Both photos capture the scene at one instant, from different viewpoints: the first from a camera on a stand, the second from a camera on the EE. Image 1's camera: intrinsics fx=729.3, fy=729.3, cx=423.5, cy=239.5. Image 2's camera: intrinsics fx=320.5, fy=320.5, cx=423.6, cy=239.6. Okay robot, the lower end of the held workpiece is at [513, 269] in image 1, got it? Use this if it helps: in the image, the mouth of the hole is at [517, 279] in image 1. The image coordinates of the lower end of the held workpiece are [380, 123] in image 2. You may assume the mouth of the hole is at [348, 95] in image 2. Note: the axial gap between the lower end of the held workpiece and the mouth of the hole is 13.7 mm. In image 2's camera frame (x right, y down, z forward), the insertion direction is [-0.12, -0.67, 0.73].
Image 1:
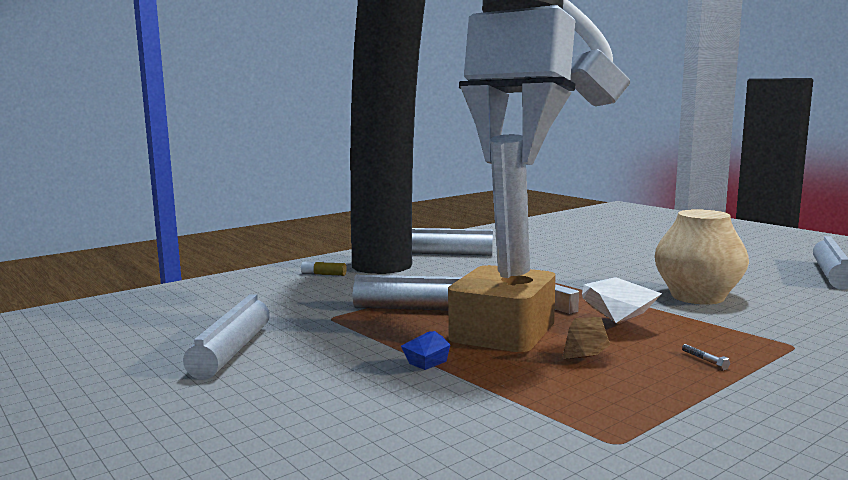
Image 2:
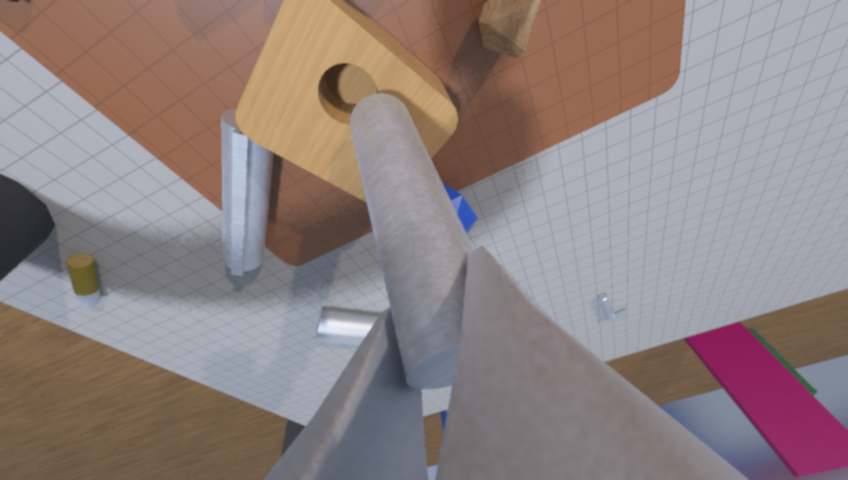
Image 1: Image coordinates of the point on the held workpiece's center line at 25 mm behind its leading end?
[512, 241]

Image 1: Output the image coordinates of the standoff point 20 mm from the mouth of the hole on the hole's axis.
[517, 257]

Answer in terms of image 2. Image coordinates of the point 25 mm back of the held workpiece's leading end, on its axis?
[391, 154]

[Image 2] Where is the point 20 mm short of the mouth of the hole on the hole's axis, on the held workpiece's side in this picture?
[346, 111]

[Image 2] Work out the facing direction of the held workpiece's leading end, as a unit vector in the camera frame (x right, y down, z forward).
[-0.26, -0.73, 0.63]

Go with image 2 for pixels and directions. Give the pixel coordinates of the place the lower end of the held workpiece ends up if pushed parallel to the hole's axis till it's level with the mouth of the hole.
[379, 112]

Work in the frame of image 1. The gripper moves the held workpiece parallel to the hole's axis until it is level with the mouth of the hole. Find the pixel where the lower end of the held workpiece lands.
[513, 284]

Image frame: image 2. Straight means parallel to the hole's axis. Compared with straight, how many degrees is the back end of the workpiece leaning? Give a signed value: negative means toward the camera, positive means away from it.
+5°

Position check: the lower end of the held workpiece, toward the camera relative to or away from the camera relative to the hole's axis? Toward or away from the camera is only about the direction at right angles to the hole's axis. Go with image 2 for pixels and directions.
away

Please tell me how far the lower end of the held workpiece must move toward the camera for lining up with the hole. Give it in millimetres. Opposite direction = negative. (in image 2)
+6

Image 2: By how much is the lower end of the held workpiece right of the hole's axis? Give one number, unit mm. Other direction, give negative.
+15

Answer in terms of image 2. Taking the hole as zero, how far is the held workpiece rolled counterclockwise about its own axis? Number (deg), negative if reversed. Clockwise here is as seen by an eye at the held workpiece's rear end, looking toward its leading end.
-8

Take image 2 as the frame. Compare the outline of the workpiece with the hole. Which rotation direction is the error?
Clockwise

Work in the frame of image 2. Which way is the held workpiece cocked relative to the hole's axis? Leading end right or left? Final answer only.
left

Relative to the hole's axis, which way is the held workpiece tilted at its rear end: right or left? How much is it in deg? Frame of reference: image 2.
9 degrees right
